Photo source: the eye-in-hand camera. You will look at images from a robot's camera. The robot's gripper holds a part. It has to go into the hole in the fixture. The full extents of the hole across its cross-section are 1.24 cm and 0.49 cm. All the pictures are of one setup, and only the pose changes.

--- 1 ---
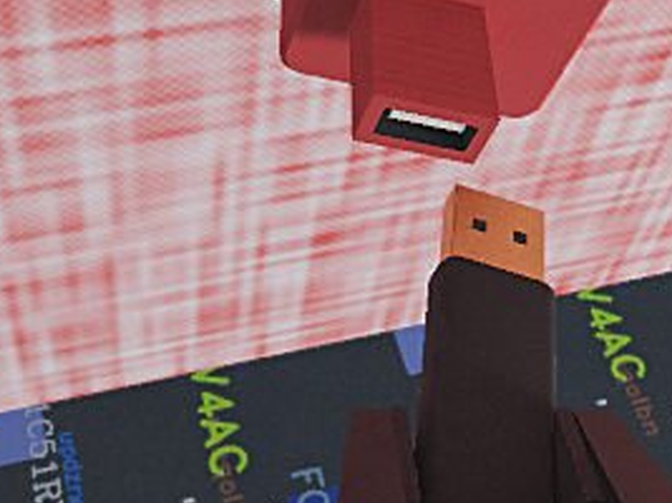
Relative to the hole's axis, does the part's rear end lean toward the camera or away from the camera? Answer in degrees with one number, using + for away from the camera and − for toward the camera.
-3
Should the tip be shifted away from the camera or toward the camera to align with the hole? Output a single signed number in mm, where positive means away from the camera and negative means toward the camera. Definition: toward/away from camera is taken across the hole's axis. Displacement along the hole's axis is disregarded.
-10
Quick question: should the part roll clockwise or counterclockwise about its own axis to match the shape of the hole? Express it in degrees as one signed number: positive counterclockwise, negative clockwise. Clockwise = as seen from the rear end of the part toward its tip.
0
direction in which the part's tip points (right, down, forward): [0.13, -0.67, 0.74]

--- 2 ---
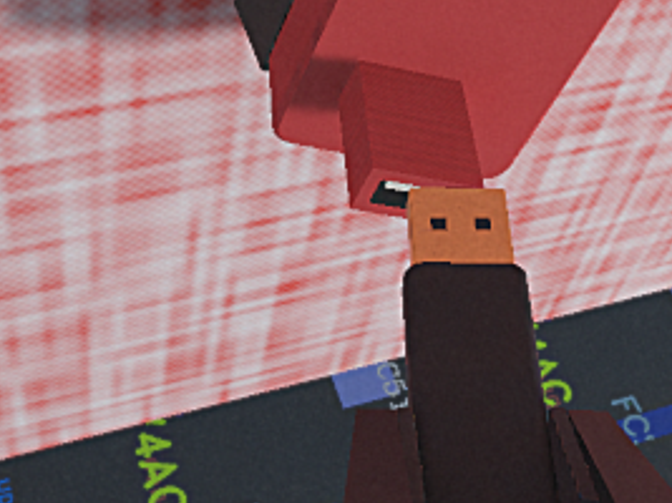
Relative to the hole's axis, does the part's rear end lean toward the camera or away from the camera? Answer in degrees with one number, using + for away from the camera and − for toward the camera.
1
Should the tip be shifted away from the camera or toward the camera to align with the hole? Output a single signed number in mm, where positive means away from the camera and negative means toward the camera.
9
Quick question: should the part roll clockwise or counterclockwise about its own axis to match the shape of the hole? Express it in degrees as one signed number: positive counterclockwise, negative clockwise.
-18
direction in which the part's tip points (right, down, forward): [0.00, -0.70, 0.71]
